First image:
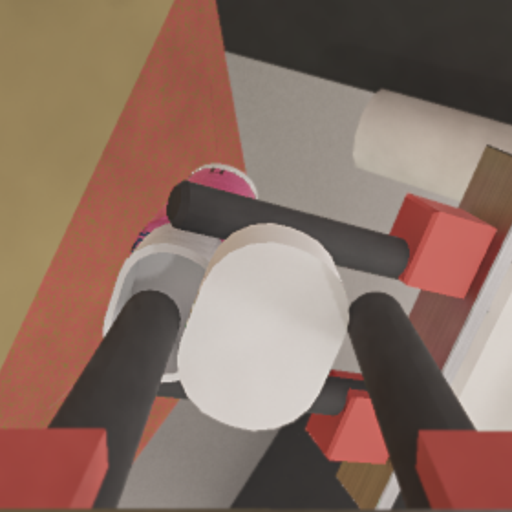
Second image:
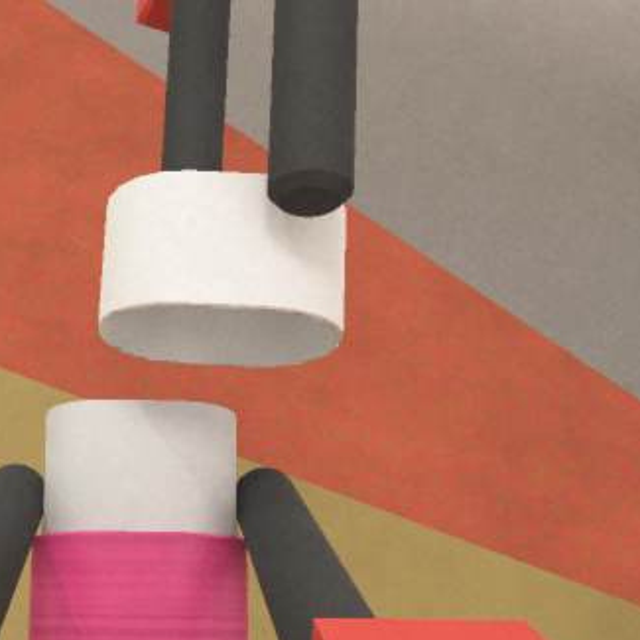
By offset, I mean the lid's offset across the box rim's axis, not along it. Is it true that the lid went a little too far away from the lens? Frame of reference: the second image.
No
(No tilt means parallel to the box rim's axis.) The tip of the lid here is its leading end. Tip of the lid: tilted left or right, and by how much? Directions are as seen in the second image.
Left by 3°
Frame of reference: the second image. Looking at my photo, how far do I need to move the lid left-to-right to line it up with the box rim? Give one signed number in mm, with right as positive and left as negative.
-13 mm
